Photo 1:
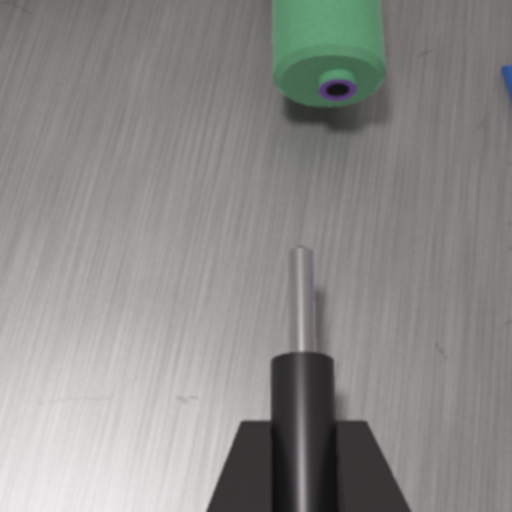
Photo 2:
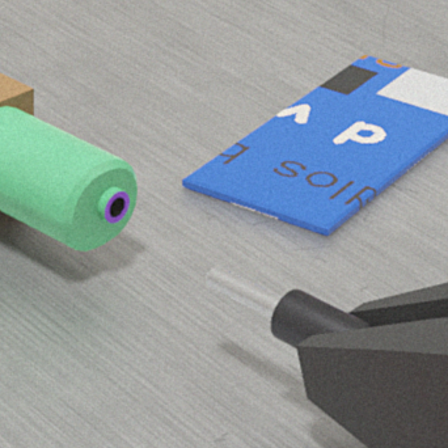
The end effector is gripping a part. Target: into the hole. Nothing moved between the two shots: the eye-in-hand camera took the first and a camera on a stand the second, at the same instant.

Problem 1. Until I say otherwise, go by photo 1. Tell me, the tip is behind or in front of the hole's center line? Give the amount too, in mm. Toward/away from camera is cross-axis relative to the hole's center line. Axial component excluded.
2.3 mm in front
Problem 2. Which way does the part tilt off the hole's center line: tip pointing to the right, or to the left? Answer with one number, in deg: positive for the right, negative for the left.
0
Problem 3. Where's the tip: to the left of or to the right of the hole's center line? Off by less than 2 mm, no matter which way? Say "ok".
Left
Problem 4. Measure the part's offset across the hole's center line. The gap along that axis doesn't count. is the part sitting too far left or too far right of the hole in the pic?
too far left
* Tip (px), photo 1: (300, 249)
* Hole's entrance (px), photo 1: (337, 89)
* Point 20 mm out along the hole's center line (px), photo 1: (342, 193)
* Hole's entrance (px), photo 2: (117, 207)
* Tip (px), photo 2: (211, 275)
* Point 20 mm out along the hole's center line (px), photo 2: (195, 246)
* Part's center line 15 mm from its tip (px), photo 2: (275, 307)
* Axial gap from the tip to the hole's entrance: 30.7 mm
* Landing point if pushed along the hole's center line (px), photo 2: (89, 213)
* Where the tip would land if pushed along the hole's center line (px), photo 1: (296, 84)
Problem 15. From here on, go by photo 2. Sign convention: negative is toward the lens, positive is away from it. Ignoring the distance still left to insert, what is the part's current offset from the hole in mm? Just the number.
-6.5
